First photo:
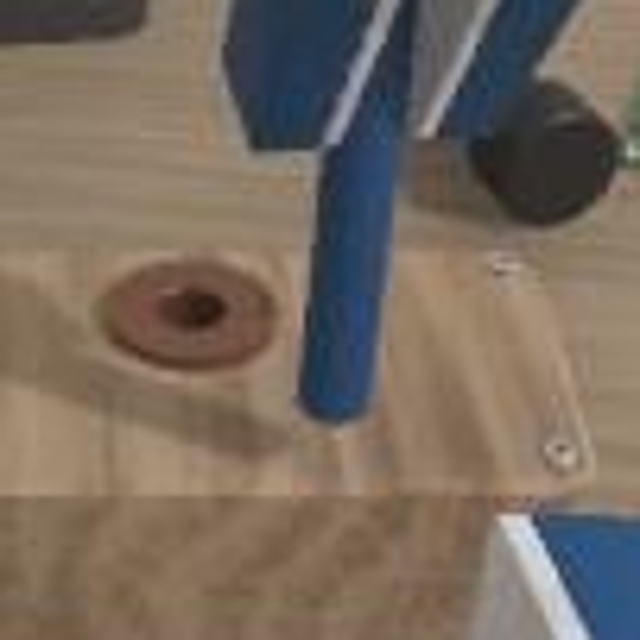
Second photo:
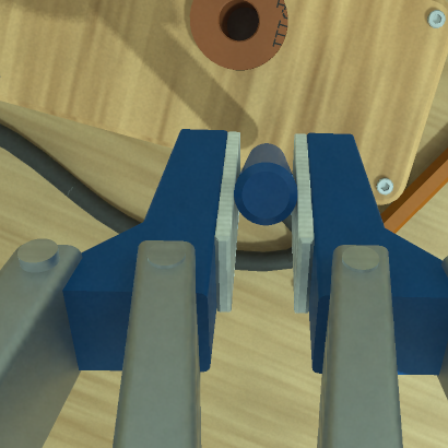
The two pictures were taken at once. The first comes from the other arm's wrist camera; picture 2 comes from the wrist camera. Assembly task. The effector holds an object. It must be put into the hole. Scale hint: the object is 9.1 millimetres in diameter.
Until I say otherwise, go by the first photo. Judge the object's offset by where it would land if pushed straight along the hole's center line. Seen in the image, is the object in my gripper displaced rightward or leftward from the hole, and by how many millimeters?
Rightward, 18.7 mm
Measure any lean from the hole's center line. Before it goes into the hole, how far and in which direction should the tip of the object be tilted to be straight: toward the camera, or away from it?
4° away from the camera
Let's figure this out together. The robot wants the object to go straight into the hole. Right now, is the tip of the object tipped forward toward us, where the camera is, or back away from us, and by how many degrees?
Forward toward us, 4 degrees.
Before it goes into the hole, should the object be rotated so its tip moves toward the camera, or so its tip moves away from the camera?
It should be rotated so its tip moves away from the camera.
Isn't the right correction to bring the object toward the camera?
No
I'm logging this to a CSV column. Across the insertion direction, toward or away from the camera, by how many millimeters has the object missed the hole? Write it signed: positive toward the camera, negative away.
28.0
